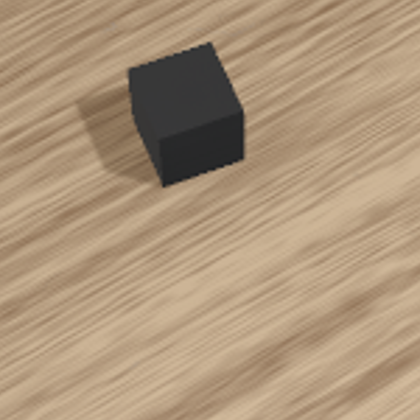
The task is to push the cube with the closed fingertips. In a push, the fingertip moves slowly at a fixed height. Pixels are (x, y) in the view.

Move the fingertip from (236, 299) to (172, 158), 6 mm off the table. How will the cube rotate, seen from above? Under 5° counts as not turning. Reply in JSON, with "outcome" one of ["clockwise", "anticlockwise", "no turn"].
{"outcome": "clockwise"}
